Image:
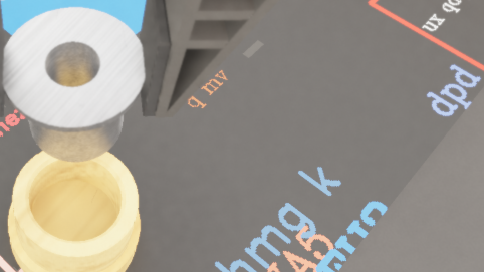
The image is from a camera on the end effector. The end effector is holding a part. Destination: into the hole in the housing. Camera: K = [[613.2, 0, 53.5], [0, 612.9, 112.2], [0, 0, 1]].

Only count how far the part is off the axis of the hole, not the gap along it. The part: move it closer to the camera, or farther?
Closer
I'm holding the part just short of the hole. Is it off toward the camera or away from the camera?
It's off away from the camera.
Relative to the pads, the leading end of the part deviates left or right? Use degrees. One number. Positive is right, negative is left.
3
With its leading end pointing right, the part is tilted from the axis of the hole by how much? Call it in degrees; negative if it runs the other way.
3
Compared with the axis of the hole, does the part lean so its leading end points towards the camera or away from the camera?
away
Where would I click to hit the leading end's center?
(75, 120)
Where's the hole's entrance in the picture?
(75, 195)
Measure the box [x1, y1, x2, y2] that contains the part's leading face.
[29, 81, 122, 162]
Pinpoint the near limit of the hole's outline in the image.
(73, 239)
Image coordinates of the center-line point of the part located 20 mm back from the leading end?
(73, 71)
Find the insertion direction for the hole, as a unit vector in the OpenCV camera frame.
[0.00, 0.56, 0.83]
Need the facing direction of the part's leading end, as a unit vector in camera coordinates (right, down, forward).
[0.06, 0.51, 0.86]
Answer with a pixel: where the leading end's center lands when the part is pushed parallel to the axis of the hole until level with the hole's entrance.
(74, 157)
